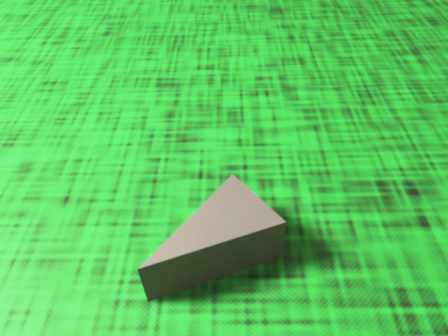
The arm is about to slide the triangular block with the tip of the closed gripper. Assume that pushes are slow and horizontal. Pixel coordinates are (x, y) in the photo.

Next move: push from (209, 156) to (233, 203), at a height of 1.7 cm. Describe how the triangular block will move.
It slides, and turns clockwise by about 25° (seen from above).
